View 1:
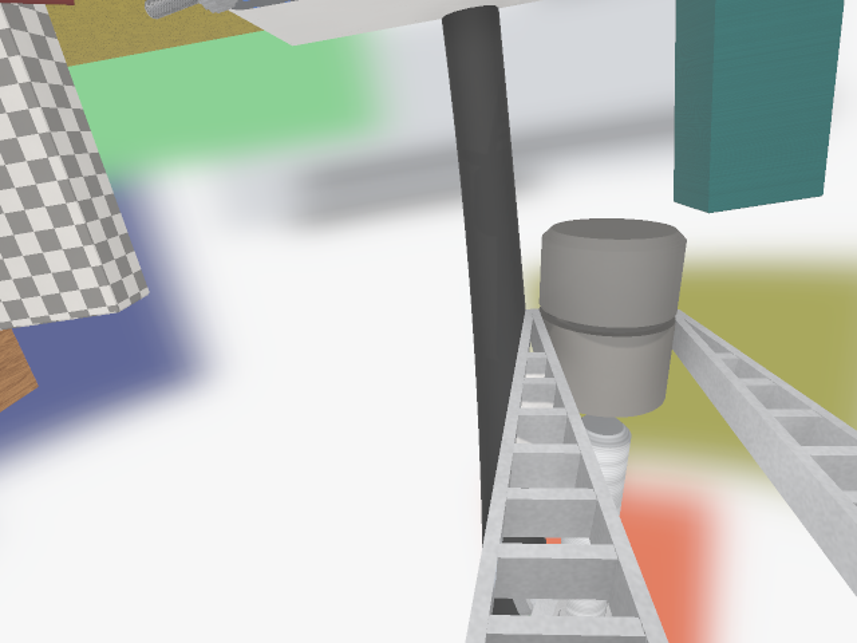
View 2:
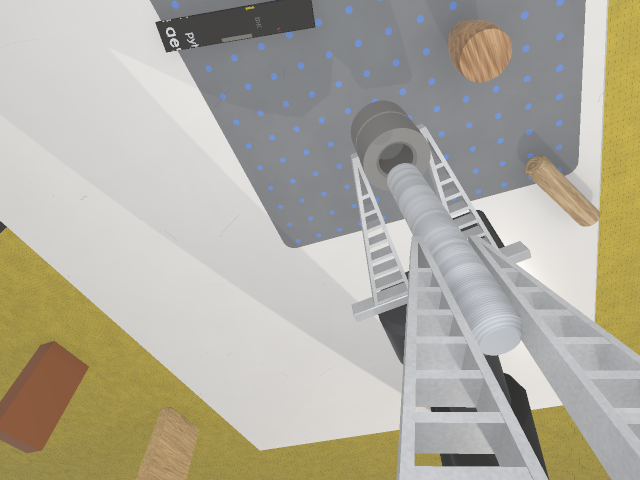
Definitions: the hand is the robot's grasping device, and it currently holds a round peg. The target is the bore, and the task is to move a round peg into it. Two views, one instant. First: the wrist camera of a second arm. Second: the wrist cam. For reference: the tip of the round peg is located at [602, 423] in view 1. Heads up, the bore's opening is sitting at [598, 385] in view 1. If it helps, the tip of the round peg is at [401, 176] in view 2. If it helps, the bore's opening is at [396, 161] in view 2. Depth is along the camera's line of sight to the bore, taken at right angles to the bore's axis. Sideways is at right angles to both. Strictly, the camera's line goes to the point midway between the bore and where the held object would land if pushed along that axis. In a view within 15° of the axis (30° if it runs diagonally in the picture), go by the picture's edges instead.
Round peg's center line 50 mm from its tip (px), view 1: [583, 577]
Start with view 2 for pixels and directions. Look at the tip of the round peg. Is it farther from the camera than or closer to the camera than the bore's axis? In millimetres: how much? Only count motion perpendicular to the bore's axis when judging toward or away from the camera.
Farther, 2.3 mm
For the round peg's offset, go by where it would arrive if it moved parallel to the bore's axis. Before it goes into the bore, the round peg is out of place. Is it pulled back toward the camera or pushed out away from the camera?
Pushed out
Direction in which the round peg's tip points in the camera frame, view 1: [-0.02, -0.93, -0.37]
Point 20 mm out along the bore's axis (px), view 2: [409, 183]
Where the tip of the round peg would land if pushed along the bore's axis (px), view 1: [605, 390]
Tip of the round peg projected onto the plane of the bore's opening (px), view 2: [396, 166]
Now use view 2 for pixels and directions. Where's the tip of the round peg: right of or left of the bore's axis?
Left
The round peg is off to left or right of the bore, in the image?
Left
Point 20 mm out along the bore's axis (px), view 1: [592, 456]
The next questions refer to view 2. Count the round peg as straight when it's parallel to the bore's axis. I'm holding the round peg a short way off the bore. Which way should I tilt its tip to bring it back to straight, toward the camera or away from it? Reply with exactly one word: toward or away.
toward
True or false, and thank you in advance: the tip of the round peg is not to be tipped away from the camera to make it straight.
True
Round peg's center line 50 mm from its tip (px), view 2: [444, 246]
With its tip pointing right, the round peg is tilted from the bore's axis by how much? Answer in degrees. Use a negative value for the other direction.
-1
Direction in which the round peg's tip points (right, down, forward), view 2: [-0.08, -0.57, 0.82]
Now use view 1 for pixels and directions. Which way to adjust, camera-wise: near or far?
Far.
